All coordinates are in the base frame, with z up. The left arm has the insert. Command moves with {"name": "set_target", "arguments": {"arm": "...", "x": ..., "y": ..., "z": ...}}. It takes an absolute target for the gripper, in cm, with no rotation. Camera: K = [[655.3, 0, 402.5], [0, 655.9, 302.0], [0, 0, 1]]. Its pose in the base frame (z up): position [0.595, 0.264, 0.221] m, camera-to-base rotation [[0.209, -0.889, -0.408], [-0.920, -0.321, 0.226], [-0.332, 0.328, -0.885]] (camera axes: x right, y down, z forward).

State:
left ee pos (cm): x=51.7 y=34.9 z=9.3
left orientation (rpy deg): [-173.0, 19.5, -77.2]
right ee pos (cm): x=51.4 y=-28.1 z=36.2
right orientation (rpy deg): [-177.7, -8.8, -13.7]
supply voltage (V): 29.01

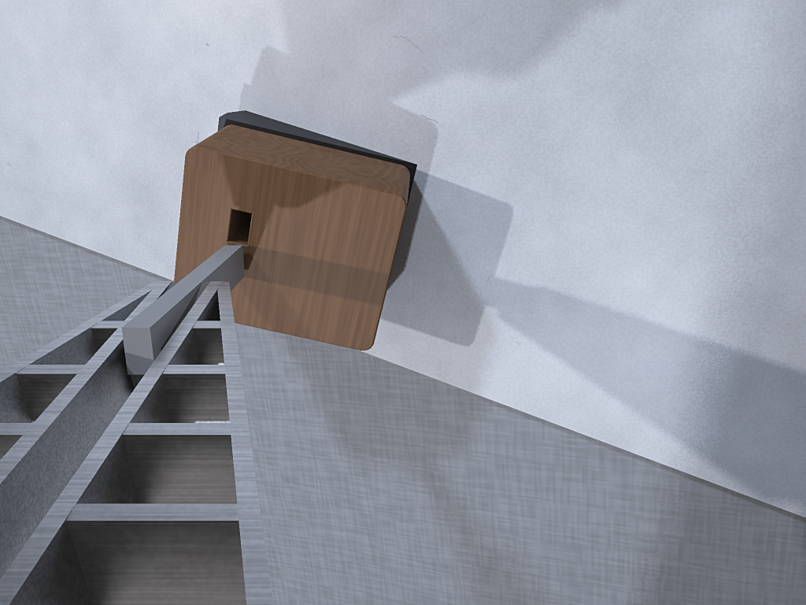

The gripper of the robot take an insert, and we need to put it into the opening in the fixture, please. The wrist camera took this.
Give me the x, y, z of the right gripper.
x=51.4 y=-28.1 z=36.2
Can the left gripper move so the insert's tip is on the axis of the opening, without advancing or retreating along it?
{"name": "set_target", "arguments": {"arm": "left", "x": 52.7, "y": 34.9, "z": 9.3}}
